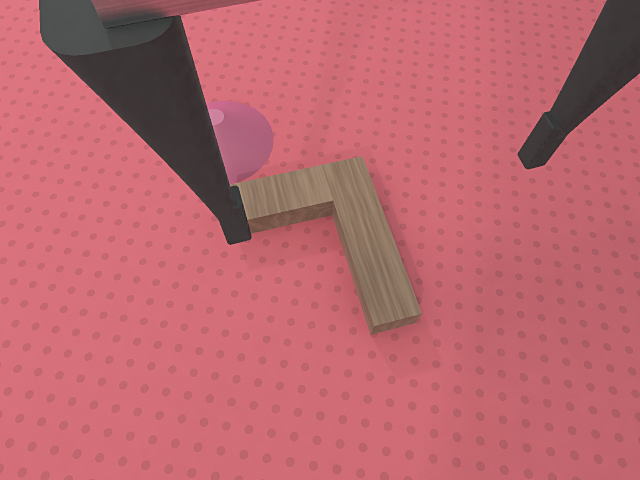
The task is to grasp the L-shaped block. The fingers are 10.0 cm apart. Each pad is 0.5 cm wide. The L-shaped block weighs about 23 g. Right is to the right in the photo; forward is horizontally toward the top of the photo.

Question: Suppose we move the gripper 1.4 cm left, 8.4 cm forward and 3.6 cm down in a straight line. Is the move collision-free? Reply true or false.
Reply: true
